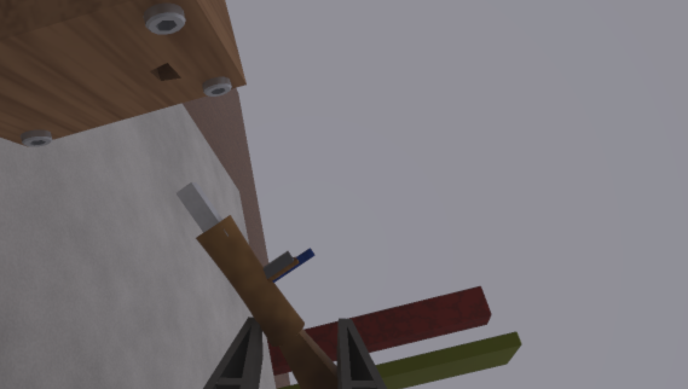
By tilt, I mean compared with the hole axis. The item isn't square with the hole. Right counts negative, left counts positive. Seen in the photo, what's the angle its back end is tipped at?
-21°

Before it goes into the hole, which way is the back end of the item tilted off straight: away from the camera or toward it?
The back end is tilted 7° away from the camera.

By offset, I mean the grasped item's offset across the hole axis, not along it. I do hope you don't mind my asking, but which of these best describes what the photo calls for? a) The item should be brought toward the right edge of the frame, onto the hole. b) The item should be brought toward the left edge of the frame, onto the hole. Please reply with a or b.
a

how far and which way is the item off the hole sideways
1.4 mm left
